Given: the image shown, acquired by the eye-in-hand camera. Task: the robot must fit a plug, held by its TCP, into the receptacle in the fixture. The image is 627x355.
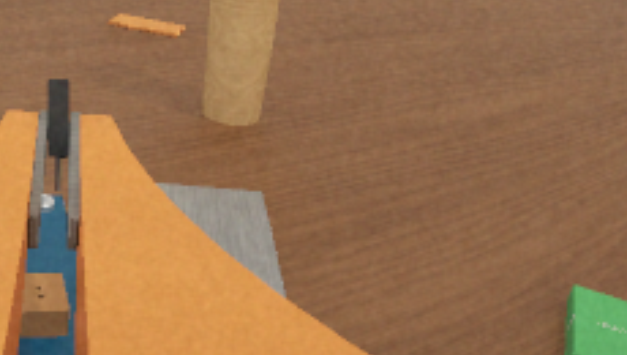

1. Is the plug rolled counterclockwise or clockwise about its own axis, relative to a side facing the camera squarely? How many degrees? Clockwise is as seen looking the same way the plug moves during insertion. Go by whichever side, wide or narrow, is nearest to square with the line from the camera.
Hard to tell from this view: probably between 8° clockwise and 47° counterclockwise. A closer look or another angle would help.

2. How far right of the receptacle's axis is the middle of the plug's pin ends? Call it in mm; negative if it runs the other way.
2.1

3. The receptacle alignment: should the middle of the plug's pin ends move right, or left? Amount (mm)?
left, 2.1 mm

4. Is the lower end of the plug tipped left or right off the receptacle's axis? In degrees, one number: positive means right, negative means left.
2

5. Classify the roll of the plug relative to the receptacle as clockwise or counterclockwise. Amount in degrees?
Unclear from this view: somewhere between 42° clockwise and 13° counterclockwise. I'd look again from closer, or from another side.

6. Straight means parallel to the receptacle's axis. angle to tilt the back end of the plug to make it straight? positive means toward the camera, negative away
+22°

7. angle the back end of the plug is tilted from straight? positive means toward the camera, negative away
-22°

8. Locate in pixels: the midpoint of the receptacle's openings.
[40, 291]

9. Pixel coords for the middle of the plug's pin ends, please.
[57, 190]

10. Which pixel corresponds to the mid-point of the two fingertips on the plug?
[58, 124]

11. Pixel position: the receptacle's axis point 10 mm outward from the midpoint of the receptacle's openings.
[42, 244]

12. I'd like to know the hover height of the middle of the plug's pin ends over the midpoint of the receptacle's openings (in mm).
20.8 mm

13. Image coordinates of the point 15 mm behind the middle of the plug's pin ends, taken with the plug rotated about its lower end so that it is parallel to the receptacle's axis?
[62, 106]

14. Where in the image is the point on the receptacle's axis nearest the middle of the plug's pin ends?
[45, 189]

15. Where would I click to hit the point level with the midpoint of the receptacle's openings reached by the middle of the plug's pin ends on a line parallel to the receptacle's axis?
[51, 292]
